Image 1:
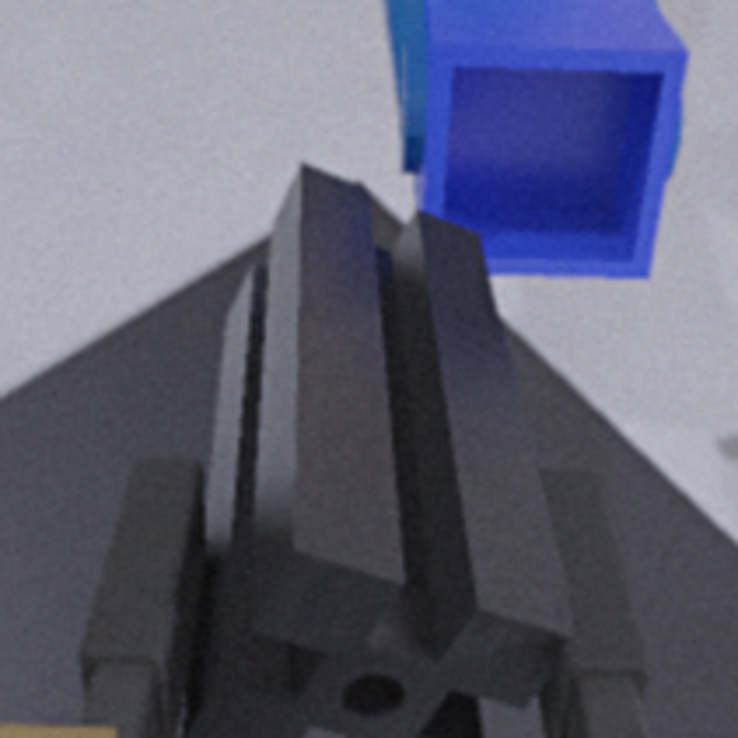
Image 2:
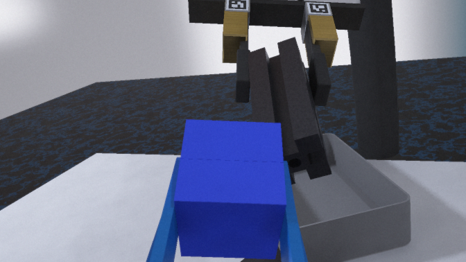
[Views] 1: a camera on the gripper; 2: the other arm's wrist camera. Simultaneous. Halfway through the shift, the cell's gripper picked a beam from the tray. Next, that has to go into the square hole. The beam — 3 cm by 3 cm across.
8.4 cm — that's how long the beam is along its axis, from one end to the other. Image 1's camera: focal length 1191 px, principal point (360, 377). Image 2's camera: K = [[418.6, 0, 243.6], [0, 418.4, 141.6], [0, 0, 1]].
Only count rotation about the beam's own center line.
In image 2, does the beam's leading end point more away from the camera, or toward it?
toward
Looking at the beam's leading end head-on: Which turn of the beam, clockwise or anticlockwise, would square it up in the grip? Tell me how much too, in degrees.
clockwise, 23 deg
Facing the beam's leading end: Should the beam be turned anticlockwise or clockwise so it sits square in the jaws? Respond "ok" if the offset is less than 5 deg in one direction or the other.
clockwise
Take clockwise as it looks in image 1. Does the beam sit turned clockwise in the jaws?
yes
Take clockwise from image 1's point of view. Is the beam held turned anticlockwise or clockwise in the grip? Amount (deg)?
clockwise, 23 deg
